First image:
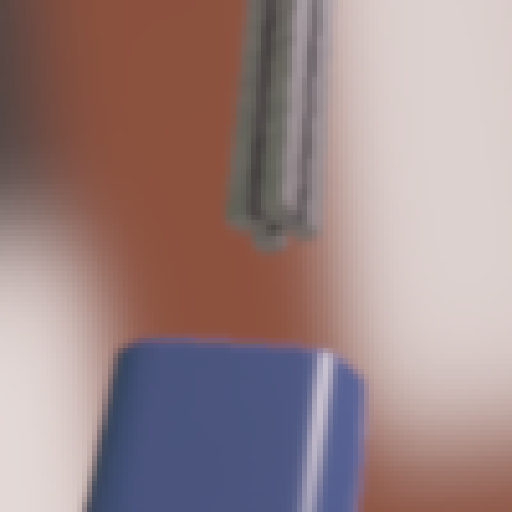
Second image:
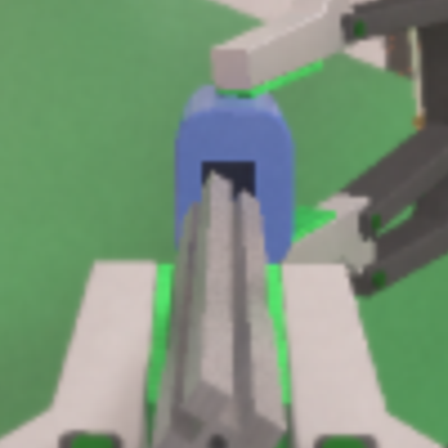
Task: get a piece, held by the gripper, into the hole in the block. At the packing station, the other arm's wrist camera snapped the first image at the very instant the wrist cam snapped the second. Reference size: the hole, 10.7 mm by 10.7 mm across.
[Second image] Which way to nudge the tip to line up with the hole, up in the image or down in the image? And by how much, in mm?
0.0 mm

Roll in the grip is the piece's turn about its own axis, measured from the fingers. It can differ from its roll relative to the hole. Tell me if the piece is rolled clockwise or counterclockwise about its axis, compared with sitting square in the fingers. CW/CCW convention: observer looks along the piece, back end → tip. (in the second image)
clockwise

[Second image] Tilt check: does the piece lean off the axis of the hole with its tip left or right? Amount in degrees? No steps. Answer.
right, 0.2 degrees

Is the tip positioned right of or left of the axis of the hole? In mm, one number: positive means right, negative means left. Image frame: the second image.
-1.4

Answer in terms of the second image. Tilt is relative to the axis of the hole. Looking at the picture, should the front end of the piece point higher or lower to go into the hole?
lower

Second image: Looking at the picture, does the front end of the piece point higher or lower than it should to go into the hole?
higher

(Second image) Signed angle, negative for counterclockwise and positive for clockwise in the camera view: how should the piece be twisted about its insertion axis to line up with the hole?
-31.7°

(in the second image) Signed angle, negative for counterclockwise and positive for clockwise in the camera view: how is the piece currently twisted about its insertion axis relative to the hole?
31.7°
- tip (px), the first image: (273, 228)
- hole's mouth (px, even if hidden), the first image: (248, 389)
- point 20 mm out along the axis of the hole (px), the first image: (266, 265)
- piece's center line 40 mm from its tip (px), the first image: (289, 22)
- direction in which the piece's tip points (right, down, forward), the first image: [-0.10, 0.83, -0.55]
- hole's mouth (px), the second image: (227, 186)
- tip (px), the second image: (221, 209)
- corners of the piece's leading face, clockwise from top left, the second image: (212, 171), (259, 200), (229, 247), (183, 218)
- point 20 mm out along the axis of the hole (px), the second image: (228, 203)
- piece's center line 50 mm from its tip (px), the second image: (220, 287)
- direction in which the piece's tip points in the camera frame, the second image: [0.02, -0.06, 1.00]
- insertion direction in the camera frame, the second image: [0.02, -0.01, 1.00]
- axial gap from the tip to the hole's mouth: 27.3 mm
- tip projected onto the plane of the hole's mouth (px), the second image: (221, 186)
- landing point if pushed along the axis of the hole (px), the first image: (249, 394)
